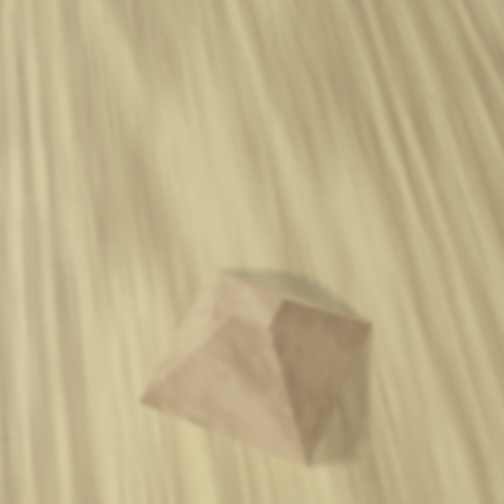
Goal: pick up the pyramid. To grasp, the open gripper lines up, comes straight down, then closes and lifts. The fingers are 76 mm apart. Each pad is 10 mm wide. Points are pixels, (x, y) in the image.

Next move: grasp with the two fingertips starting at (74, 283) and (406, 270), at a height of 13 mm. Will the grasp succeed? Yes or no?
No
